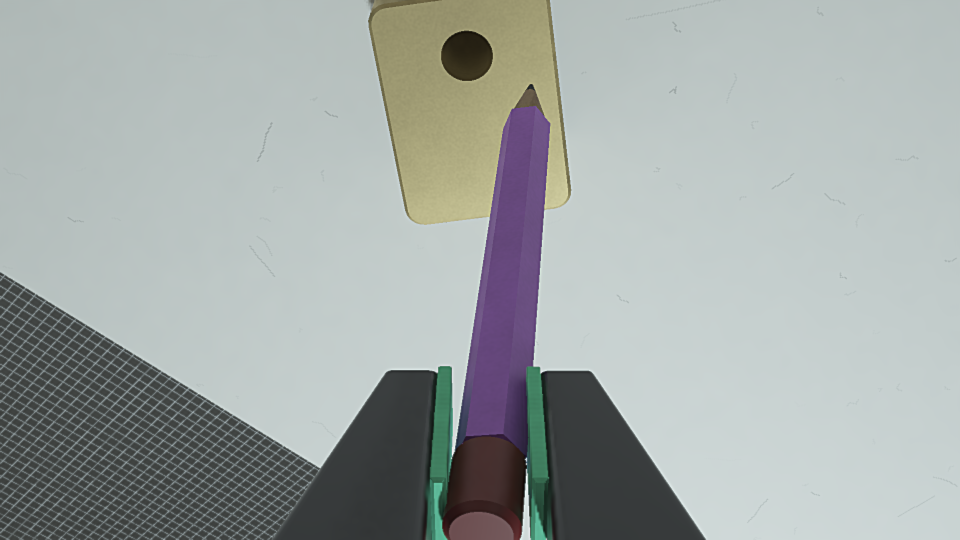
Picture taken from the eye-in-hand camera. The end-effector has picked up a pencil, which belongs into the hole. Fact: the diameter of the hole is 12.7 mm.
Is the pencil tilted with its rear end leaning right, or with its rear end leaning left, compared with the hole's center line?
Left

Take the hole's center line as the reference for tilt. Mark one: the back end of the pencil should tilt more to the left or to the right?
right

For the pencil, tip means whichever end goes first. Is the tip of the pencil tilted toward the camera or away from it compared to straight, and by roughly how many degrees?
Toward the camera, 5°

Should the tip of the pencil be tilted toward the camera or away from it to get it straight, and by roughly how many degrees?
Away from the camera, 5°

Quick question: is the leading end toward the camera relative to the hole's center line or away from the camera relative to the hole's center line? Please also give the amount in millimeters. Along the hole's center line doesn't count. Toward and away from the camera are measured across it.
0 mm

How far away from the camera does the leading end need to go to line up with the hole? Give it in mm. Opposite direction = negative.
0
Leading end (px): (531,85)
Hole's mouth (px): (466,56)
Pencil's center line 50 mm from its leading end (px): (518,199)
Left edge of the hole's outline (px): (440,56)
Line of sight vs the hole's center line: 18°
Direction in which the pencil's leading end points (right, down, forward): [0.09, -0.56, 0.82]
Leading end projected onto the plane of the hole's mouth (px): (527,52)
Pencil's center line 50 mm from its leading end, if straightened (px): (540,179)
